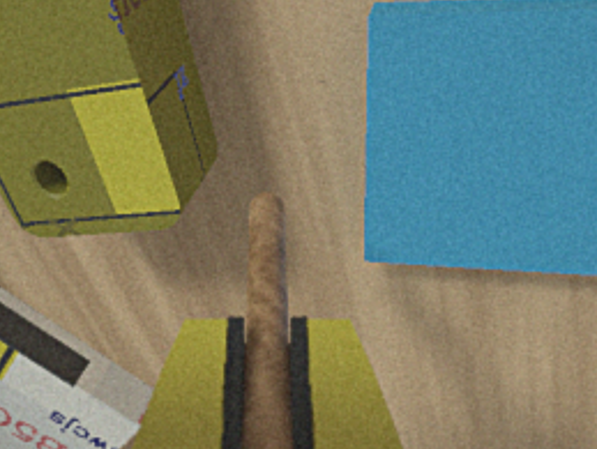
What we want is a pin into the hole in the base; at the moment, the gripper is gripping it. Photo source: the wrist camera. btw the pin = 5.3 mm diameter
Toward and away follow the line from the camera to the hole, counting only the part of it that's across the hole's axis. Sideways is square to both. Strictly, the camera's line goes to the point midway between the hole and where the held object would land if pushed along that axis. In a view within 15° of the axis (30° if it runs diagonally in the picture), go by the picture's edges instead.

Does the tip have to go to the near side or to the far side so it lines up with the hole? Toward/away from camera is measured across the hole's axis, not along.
far side
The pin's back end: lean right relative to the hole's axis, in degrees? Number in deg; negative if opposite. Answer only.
11.1
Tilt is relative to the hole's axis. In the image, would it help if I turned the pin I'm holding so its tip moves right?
Yes
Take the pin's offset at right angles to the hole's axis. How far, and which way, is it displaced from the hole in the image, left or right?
28.7 mm right
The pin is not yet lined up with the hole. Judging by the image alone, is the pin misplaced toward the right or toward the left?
Toward the right
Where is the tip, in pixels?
[267, 208]
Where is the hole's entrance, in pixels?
[49, 179]
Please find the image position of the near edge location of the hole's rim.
[56, 167]
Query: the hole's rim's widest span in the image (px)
39 px
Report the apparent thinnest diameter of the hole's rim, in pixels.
26 px
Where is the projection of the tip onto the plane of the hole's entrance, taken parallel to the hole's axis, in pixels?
[275, 191]
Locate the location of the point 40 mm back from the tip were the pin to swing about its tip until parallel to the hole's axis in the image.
[178, 394]
